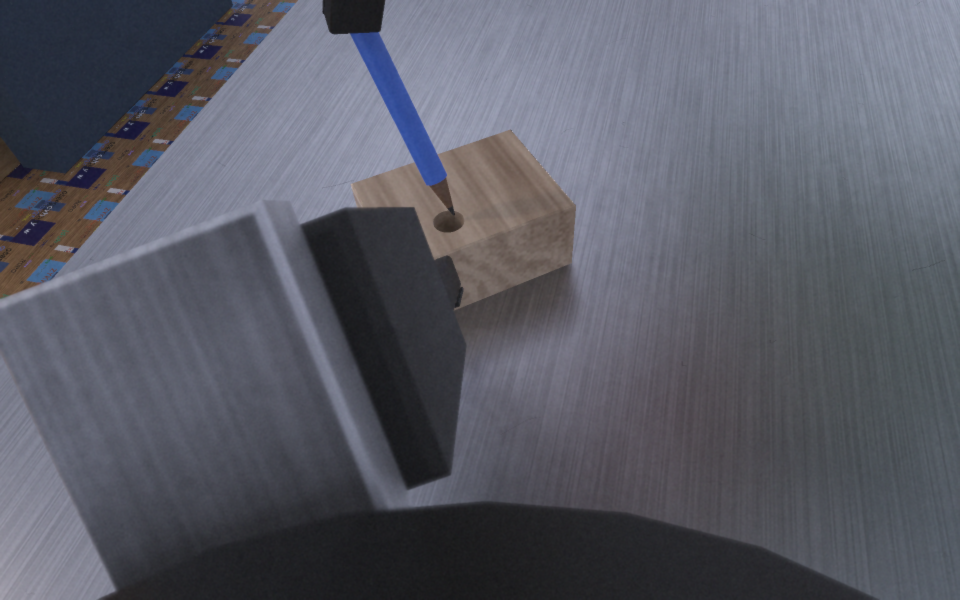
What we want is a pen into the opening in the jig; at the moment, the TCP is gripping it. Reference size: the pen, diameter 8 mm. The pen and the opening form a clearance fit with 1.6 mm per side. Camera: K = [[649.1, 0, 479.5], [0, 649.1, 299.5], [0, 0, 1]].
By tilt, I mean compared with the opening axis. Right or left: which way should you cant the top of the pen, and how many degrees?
Right, 18 degrees
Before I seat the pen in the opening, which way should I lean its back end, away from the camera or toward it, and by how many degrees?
Toward the camera, by 20 degrees.
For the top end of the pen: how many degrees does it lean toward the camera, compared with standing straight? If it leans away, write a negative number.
-20°
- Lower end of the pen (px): (454, 215)
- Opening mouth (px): (448, 221)
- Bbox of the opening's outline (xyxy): [433, 210, 464, 232]
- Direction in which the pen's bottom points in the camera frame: [0.39, 0.77, 0.50]
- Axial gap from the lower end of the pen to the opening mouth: 2.3 mm
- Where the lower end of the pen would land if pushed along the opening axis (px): (454, 219)
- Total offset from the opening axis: 2.2 mm
